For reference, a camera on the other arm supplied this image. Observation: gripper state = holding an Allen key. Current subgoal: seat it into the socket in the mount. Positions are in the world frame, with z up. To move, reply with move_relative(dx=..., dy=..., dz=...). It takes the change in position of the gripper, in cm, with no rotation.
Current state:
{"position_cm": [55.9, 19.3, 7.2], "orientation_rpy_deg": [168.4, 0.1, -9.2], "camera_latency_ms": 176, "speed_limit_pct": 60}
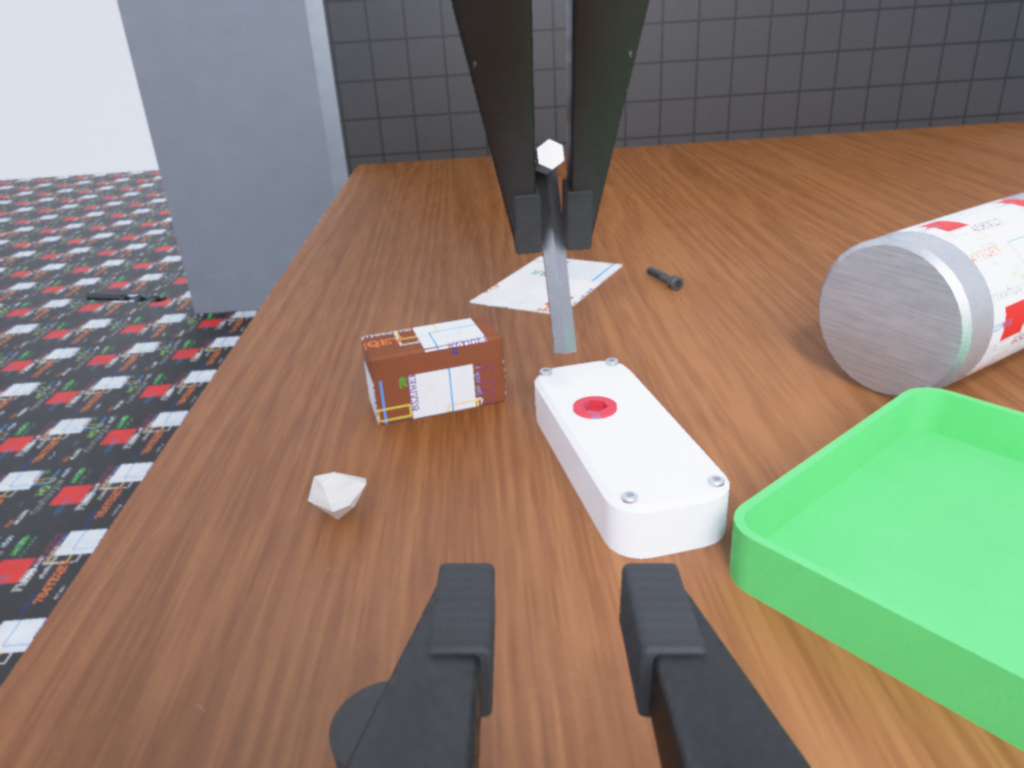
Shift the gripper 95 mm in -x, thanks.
move_relative(dx=-9.5, dy=0.0, dz=0.0)

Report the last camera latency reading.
176 ms

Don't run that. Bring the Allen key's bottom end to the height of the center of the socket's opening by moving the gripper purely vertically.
move_relative(dx=0.0, dy=0.0, dz=-2.0)
